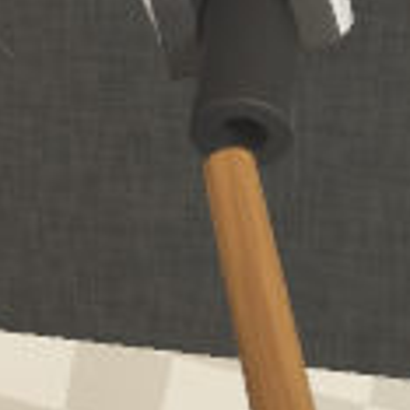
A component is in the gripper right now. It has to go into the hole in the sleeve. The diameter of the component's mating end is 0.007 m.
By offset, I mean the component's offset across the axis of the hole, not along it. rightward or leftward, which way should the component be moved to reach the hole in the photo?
rightward
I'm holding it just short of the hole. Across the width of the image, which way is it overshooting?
To the left.
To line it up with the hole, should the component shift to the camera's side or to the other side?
the other side
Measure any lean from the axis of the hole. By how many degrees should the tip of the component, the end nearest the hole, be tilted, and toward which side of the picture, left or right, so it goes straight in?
15° to the right
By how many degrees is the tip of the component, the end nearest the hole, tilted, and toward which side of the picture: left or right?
15° to the left
